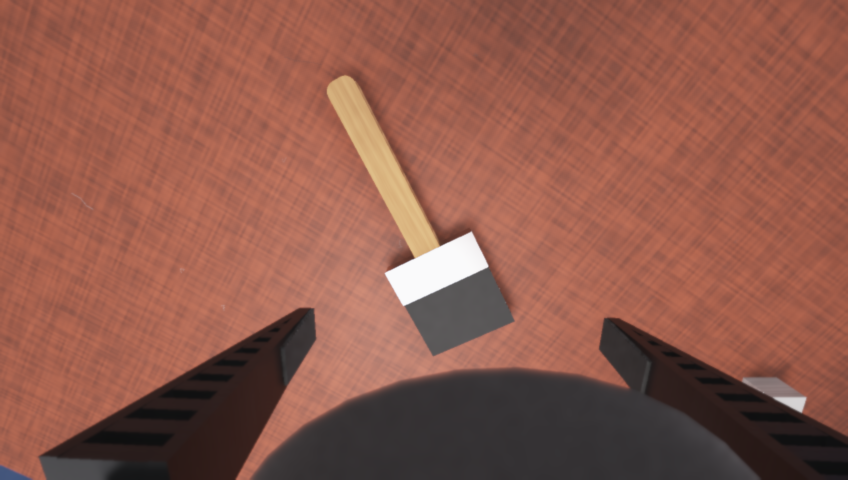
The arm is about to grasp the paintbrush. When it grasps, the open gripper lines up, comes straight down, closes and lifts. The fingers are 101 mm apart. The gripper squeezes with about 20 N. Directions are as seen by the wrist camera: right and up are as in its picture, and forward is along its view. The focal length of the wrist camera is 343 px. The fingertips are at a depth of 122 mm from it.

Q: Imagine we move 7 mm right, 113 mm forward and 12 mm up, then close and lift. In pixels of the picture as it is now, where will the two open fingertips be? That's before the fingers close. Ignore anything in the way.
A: [378, 266] and [526, 270]

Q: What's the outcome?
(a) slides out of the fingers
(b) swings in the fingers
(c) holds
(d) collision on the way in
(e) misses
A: c

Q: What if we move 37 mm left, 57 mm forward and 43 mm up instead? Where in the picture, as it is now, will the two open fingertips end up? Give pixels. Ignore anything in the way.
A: [279, 214] and [472, 219]

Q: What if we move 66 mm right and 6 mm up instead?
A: [500, 308] and [788, 317]

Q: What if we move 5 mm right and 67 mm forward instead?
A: [362, 294] and [546, 300]

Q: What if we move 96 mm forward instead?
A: [363, 286] and [522, 292]
